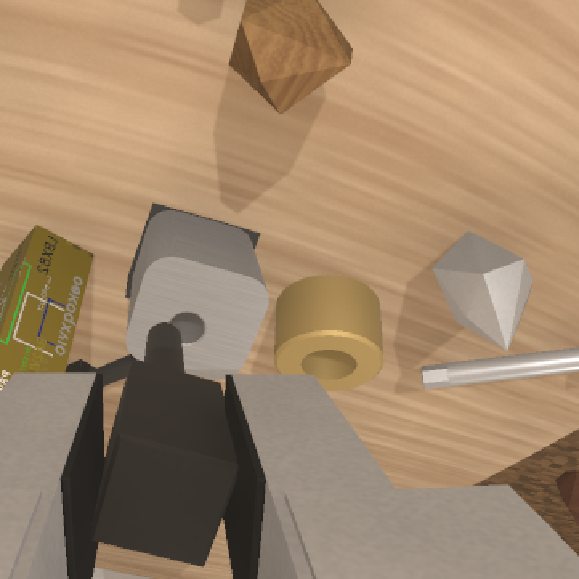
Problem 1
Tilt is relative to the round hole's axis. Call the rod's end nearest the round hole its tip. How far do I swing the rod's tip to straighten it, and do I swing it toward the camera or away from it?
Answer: 16°, toward the camera
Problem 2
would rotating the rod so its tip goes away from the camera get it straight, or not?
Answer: no
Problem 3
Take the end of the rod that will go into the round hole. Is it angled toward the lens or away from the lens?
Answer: Away from the lens
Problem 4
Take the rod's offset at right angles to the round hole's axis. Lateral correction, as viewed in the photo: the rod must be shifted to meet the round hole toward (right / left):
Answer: Right
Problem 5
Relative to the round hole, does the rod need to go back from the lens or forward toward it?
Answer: Back from the lens, 7 mm.
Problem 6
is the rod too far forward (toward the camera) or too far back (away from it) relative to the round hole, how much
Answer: too far forward, 7 mm
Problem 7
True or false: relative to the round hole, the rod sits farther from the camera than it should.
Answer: False
